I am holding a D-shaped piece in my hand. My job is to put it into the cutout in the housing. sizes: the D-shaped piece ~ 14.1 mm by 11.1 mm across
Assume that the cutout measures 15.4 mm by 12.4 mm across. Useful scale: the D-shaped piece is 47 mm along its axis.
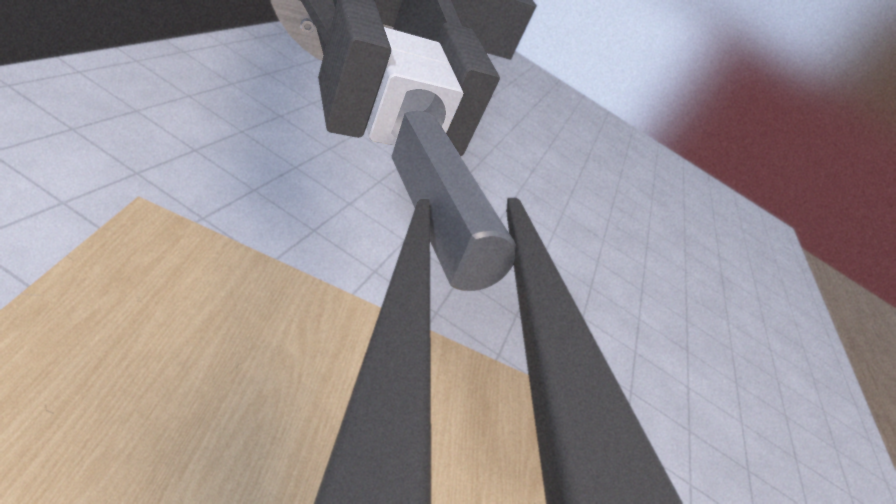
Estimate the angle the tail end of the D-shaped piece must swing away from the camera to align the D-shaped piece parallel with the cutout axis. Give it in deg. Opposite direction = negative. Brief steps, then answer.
Tip at (412, 136)
30 mm back along its center line: (452, 209)
If it were straight, that would be at (441, 223)
The difference has a component of 8.1 px towards the camera
At about 3.51 px/mm, that's 8.1 / 3.51 = 2.3 mm
Its tail end leans asin(2.3 / 30) = 4° that way, so its tip points away from the camera
=> +4

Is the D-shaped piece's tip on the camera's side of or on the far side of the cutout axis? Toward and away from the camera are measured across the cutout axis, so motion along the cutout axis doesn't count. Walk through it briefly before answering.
Tip at (412, 136), cutout at (415, 116)
Gap along the axis ≈ 9.3 mm
Pushed straight in, it lands at (405, 115)
Its miss has a component of 4.9 px towards the camera
Scale that way ≈ 3.4 px/mm
Offset = 4.9 / 3.4 = 1.4 mm
=> Camera's side

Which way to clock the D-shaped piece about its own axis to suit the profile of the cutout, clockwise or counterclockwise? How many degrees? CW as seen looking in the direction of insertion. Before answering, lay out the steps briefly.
Across its tip, its midline runs from (393, 133) to (431, 139)
Matched to the cutout, that would run from (393, 133) to (431, 140)
So it's rolled about 1° counterclockwise
=> 1° clockwise

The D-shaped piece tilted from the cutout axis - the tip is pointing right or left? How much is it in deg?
6° left
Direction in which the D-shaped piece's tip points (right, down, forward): [-0.31, -0.63, 0.71]
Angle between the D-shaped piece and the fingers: 17°
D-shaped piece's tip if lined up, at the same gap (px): (423, 138)
